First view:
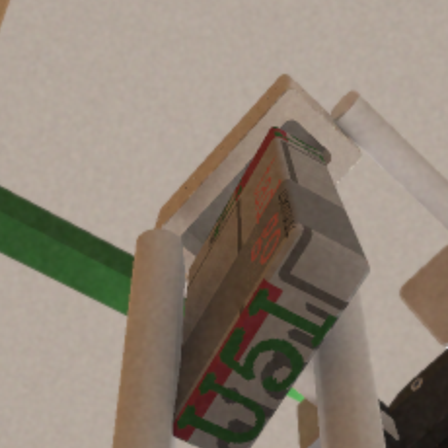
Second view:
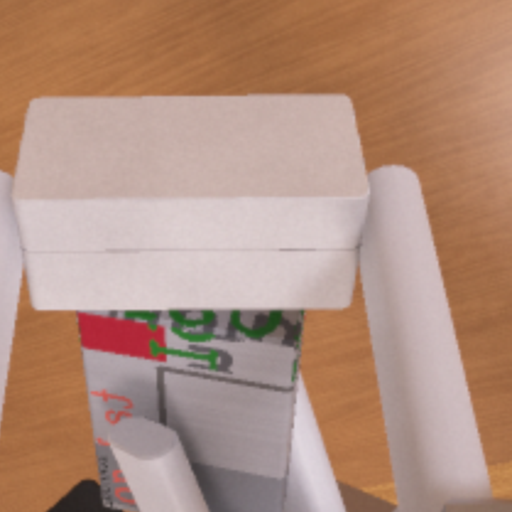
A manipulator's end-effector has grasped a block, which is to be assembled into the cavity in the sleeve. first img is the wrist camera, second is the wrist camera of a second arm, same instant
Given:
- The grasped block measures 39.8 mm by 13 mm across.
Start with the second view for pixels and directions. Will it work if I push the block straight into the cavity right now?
No. Twist the block 12.9° clockwise, as seen from its back end. Then push it straight in.

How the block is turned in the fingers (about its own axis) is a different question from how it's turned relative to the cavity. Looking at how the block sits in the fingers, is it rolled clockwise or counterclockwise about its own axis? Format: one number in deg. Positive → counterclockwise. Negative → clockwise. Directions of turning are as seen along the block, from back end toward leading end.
-30.3
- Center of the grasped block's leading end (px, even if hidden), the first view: (253, 213)
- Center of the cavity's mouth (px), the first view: (253, 199)
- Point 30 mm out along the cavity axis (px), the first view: (256, 241)
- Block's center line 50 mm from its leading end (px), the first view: (261, 309)
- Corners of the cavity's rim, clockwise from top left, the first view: (291, 116), (335, 157), (219, 276), (176, 240)
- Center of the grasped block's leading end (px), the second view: (191, 298)
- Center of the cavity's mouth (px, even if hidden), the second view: (190, 255)
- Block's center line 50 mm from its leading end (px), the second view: (193, 459)
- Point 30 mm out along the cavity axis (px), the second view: (190, 365)
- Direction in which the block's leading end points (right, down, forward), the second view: [-0.03, -0.72, -0.69]
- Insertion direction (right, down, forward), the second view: [-0.03, -0.70, -0.71]
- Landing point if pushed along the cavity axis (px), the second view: (190, 253)
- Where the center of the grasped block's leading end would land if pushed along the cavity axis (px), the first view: (252, 198)
